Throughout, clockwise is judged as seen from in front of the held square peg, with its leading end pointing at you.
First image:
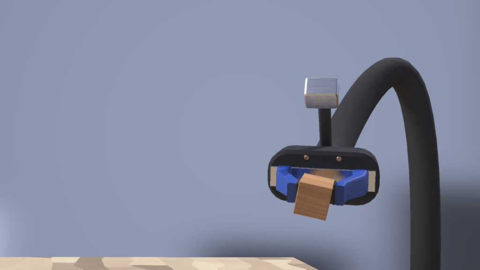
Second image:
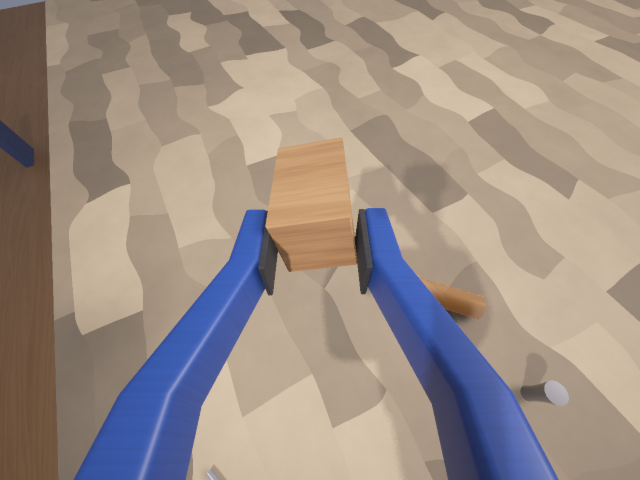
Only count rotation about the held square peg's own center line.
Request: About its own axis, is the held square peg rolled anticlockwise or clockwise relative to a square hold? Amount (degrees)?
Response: 10° clockwise
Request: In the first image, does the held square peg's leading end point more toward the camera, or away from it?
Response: Toward
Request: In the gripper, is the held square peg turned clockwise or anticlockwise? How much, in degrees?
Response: 10° clockwise
